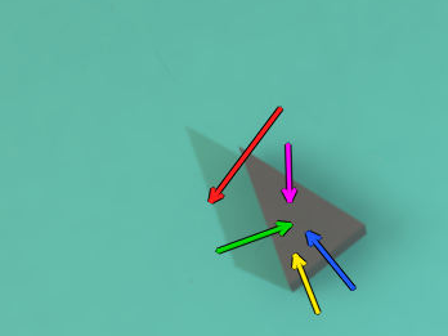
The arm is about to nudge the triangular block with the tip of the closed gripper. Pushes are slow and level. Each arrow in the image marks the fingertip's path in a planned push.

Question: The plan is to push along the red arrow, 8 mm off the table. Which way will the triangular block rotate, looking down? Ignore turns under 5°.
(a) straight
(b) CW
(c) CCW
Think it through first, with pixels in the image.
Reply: The push goes from (280, 109) to (211, 200).
In the image, it goes mostly down.
The center of mass is at (299, 222).
The push's line passes left of the center of mass.
Pushing down, left of the center of mass, turns it counterclockwise.
Answer: c
